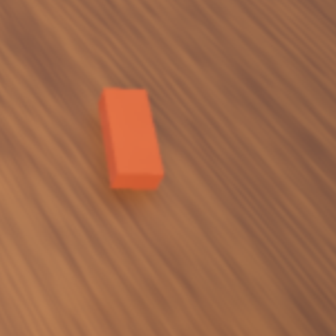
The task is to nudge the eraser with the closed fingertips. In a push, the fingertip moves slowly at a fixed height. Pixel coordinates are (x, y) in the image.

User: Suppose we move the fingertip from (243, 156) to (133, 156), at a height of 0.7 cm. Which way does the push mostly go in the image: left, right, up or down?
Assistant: left

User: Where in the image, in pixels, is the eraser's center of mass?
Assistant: (129, 137)

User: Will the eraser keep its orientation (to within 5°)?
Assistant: No
